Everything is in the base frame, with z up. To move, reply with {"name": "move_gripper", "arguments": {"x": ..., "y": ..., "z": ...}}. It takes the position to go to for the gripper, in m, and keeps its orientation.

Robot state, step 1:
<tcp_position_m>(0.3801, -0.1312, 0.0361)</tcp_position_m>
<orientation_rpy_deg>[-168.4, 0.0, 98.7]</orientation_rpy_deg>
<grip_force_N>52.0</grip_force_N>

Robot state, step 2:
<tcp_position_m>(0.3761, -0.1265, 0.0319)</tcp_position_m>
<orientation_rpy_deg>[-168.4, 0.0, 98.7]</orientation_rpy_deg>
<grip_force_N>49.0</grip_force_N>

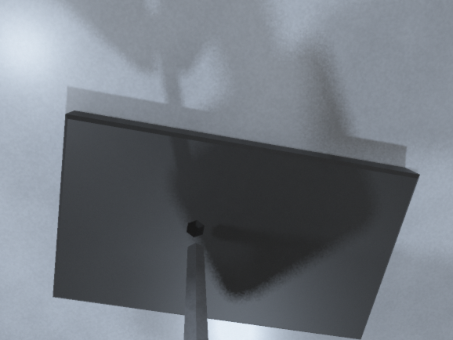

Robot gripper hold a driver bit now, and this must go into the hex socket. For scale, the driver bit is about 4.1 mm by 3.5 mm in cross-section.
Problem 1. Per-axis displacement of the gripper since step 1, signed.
(-0.0040, 0.0047, -0.0042)
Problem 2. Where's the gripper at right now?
(0.3761, -0.1265, 0.0319)
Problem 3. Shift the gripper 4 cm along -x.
{"name": "move_gripper", "arguments": {"x": 0.3361, "y": -0.1265, "z": 0.0319}}
